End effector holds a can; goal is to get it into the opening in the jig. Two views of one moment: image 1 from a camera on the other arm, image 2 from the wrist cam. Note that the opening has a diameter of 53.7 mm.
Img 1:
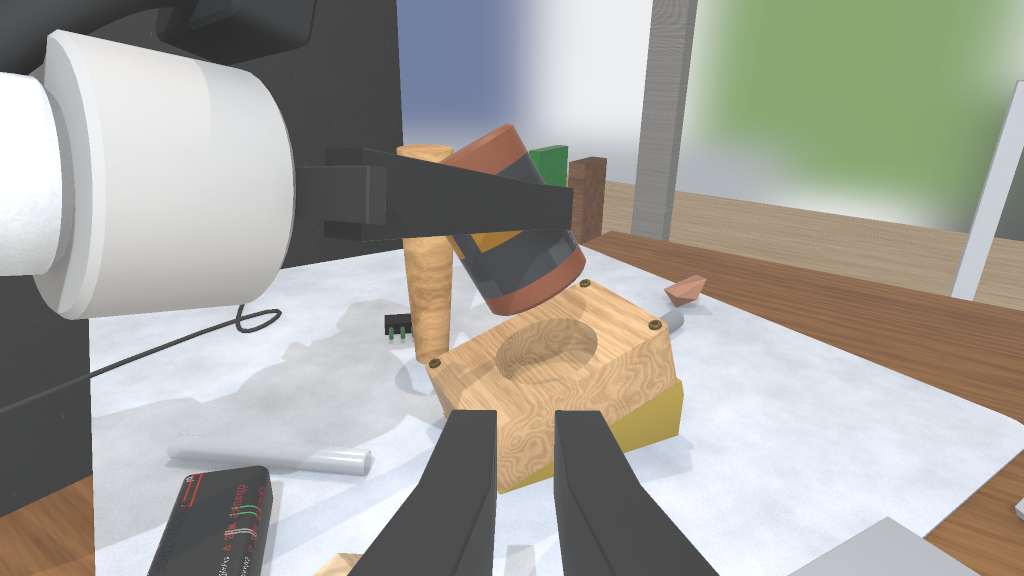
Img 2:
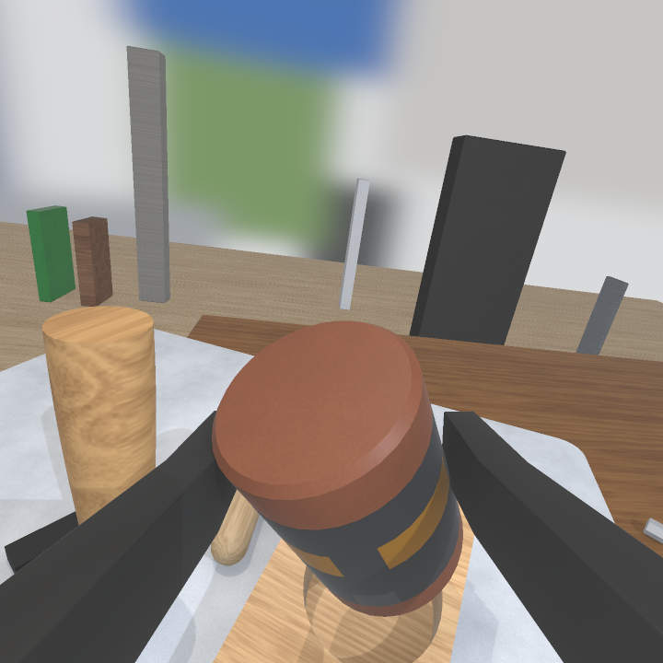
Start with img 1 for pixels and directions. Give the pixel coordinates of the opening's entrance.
(545, 349)
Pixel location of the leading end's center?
(539, 287)
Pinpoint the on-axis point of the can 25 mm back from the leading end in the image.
(514, 243)
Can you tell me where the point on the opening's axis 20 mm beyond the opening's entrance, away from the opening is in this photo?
(536, 317)
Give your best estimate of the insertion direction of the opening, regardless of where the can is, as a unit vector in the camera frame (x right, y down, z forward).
[0.26, 0.84, 0.48]
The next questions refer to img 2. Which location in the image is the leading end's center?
(385, 528)
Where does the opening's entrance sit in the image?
(372, 584)
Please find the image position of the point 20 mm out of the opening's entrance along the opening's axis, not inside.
(375, 563)
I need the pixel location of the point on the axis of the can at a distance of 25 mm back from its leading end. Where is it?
(365, 492)
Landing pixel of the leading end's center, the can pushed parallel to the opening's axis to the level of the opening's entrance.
(378, 569)
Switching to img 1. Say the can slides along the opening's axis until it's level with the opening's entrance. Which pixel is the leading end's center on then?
(555, 343)
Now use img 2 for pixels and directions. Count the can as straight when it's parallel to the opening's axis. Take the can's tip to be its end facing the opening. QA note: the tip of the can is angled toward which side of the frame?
Right
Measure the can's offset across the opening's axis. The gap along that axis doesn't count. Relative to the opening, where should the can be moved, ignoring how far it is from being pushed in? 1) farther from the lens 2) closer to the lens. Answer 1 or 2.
2
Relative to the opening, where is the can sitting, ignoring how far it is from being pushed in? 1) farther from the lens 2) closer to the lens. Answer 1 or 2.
1
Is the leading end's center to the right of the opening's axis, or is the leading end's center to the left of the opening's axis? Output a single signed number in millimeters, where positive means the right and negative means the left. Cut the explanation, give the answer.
1
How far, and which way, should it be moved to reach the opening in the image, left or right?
1 mm left
